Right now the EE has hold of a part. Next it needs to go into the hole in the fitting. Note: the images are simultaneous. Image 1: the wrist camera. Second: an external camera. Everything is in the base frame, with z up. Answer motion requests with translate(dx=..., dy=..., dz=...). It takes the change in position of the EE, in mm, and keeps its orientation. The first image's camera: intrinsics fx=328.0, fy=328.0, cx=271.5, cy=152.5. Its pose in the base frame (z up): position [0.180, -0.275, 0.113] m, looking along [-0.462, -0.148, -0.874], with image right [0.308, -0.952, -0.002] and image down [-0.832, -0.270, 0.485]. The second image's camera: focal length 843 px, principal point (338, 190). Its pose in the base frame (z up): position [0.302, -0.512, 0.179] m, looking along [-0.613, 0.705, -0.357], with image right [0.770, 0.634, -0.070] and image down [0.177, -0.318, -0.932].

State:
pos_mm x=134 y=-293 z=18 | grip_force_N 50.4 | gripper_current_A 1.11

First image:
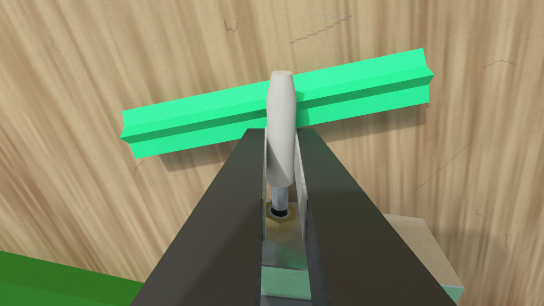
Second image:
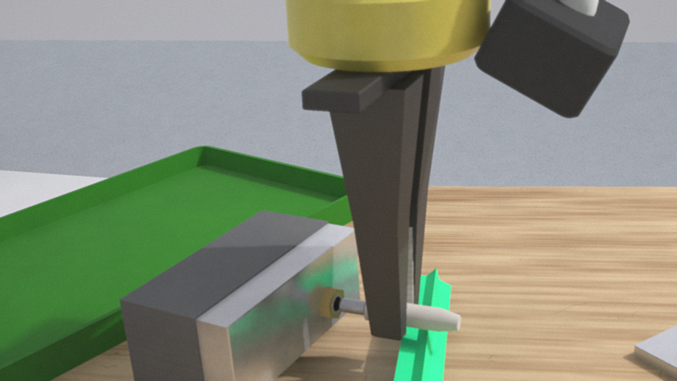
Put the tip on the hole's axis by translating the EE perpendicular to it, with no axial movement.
translate(dx=0, dy=0, dz=0)
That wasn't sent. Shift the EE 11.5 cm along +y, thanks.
translate(dx=0, dy=115, dz=0)
